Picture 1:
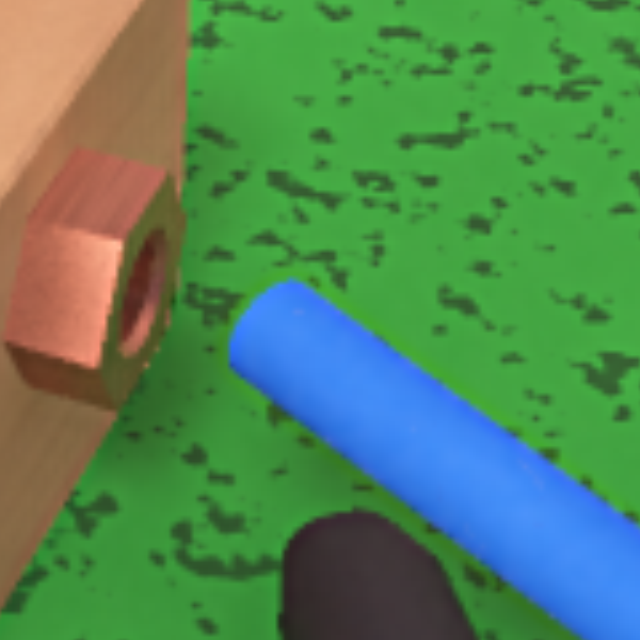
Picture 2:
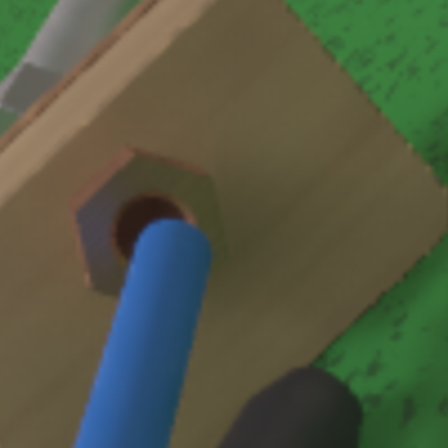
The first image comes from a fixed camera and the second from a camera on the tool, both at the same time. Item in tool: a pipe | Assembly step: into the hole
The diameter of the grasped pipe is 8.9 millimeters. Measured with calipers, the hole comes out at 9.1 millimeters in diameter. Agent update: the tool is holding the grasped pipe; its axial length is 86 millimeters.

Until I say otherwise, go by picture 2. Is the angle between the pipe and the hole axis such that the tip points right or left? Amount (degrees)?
Right, 17 degrees
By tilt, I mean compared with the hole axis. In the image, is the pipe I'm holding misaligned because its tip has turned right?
Yes
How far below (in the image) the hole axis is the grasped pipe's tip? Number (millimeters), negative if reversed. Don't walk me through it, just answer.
0.1
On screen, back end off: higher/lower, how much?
Lower, 20°
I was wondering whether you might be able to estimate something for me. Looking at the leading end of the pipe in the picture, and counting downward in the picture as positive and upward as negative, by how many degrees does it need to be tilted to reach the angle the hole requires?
+20°
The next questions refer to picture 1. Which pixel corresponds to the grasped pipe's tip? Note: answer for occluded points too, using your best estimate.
(269, 328)
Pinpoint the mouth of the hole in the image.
(143, 292)
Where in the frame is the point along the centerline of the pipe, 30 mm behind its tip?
(566, 550)
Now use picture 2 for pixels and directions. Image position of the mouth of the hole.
(153, 234)
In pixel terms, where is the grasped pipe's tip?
(174, 252)
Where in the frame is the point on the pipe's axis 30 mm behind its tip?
(133, 406)
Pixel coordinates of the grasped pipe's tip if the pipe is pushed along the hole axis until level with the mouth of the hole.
(159, 235)
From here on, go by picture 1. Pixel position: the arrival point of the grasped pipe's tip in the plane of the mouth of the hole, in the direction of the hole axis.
(145, 294)
